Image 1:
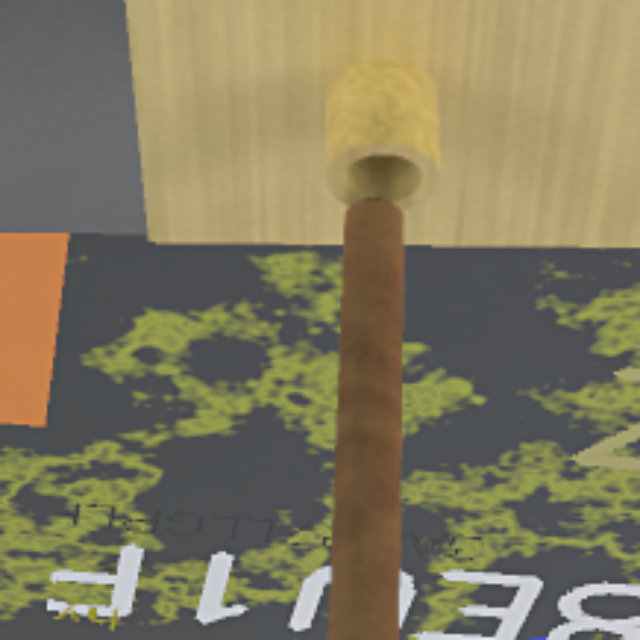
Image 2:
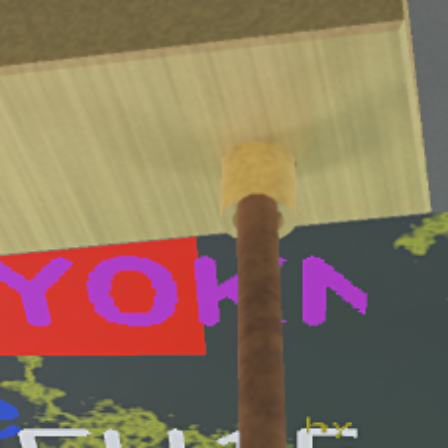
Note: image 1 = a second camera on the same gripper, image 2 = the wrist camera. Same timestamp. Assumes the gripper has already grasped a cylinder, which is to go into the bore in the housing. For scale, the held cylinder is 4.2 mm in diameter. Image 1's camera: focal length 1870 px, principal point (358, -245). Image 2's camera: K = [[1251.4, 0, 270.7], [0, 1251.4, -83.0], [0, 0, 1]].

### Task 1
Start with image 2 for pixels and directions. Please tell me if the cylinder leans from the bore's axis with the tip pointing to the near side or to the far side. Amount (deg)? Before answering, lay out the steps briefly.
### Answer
If it were straight, the cylinder would be seen about 54° from end-on
It's seen about 54° from end-on
Its rear end leans 54 - 54 = 0°
Answer: 0°
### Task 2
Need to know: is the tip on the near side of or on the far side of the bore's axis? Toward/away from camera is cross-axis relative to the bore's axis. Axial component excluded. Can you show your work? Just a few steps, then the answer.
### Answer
Image 2: tip at (257, 202), bore at (258, 220)
Image 1: tip at (374, 210), bore at (382, 178)
Let g be the gap along the axis, d the offset away from image 2's camera, and s the offset to the right in image 2
s ≈ -0.1 mm
In image 2 it looks -1.9 mm out along the axis: 0.82 g + 0.57 d = -1.9
In image 1 it looks 2.2 mm out along the axis: 0.81 g - 0.57 d - 0.12 s = 2.2
Solving: g = 0.2 mm, d = -3.6 mm
Answer: Near side
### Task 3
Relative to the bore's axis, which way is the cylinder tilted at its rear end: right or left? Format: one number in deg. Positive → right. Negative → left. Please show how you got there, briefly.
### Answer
Tip at (257, 202)
20 mm back along its center line: (261, 381)
If it were straight, that would be at (255, 382)
The difference has a component of 5.9 px right
At about 10.87 px/mm, that's 5.9 / 10.87 = 0.5 mm
Its rear end leans asin(0.5 / 20) = 1° that way, so its tip points left
Answer: 1
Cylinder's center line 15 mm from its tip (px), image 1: (369, 406)
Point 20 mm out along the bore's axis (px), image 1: (386, 449)
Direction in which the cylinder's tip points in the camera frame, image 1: [0.03, -0.66, 0.75]
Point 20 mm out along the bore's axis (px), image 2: (256, 399)
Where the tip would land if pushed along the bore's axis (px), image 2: (257, 200)
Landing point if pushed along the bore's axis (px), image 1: (374, 208)
